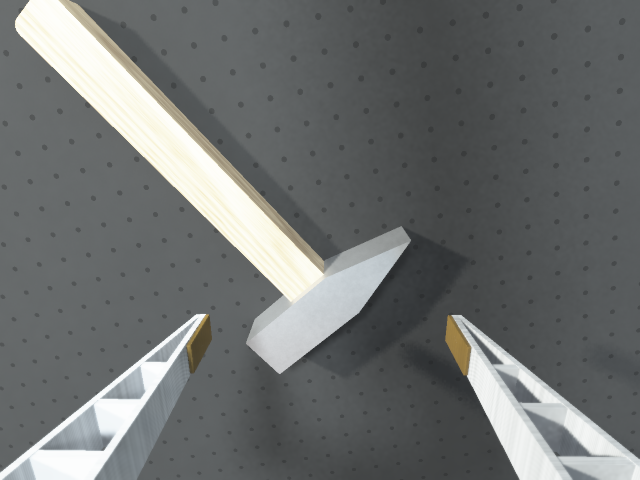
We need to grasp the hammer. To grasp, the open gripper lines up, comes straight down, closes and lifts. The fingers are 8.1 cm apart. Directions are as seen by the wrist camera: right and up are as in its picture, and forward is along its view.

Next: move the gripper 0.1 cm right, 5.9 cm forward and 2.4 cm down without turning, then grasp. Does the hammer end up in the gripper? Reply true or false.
false

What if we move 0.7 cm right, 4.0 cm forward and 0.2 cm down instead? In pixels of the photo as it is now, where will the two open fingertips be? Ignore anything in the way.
(251, 311) and (432, 312)

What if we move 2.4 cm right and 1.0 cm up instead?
(279, 297) and (516, 297)

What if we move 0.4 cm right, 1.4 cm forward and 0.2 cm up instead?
(232, 311) and (444, 312)
